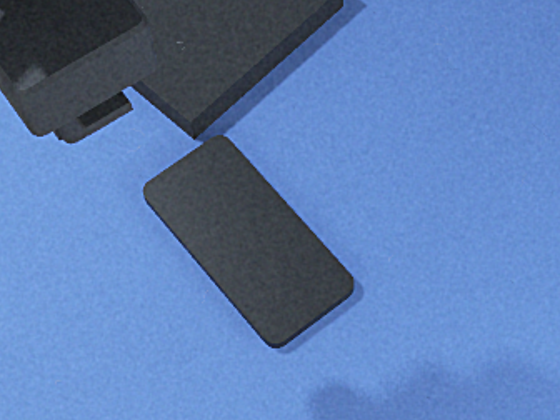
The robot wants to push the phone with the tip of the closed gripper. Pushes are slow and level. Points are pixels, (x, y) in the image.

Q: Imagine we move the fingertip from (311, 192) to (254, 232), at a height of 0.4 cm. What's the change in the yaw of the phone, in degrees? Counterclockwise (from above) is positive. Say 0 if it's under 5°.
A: 0

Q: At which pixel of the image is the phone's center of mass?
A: (247, 238)

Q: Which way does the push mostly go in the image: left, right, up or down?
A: left
